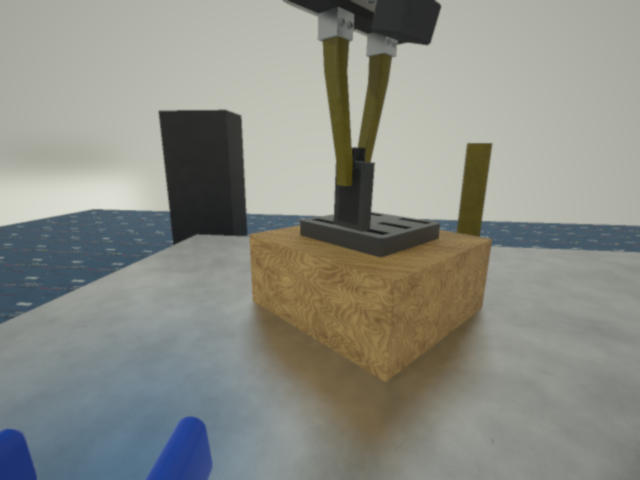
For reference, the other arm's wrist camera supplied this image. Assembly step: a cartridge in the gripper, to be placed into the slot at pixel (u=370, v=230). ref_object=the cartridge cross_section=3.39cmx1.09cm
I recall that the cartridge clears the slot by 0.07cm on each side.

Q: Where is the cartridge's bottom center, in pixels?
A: [351, 226]
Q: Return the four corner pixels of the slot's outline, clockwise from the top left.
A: [351, 228], [360, 226], [390, 233], [382, 235]
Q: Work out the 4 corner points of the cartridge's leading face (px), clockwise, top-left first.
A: [333, 224], [341, 222], [370, 229], [362, 231]
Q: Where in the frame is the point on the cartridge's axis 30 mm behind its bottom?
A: [353, 194]
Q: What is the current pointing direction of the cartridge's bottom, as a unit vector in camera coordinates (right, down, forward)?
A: [-0.02, 0.96, 0.29]
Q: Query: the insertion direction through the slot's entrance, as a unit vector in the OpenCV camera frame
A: [-0.01, 0.97, 0.25]
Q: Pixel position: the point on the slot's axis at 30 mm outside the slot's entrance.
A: [372, 197]
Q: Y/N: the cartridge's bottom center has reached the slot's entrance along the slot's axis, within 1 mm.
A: No
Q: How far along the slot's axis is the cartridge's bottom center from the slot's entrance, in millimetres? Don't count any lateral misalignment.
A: 4 mm
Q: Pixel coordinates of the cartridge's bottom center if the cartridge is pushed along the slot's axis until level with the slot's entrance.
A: [351, 231]
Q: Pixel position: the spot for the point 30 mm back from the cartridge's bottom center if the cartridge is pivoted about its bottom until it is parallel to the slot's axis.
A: [352, 193]
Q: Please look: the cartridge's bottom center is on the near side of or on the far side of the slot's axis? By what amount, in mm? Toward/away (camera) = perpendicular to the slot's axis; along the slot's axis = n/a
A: Hard to tell from this view: somewhere between 14 mm to the near side and 4 mm to the far side. I'd look again from closer, or from another side.
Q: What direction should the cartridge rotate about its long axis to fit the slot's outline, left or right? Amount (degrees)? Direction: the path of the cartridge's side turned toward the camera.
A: Left, 2°
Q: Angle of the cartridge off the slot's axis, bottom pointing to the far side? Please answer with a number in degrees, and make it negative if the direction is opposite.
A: 3
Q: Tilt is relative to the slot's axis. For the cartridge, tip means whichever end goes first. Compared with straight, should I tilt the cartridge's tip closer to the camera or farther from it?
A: Closer to the camera.
